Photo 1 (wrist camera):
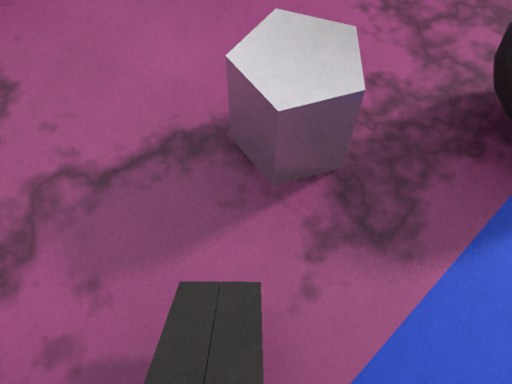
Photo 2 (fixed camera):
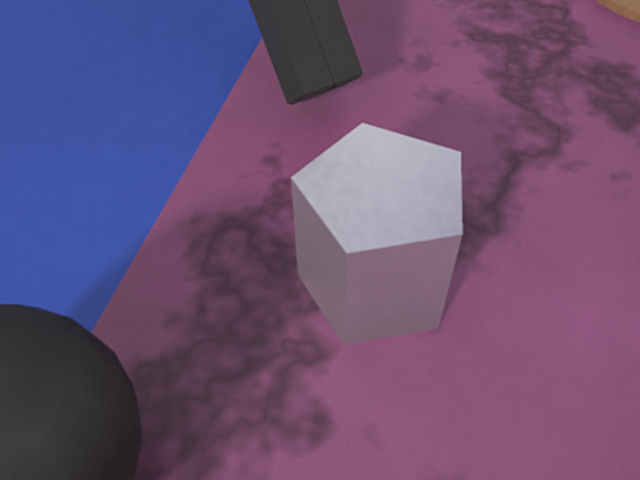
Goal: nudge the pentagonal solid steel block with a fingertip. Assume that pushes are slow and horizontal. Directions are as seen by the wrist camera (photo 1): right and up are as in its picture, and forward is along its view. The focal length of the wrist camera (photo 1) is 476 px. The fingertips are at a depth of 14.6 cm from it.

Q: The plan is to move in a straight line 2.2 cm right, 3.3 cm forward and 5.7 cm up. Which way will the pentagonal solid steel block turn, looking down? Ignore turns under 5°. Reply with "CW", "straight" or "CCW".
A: straight

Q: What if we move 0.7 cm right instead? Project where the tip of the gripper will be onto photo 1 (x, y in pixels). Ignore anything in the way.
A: (243, 312)

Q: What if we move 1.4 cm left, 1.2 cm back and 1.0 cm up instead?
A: (169, 287)

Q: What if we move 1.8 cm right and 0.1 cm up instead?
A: (279, 309)

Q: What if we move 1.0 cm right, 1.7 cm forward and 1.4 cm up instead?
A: (253, 260)
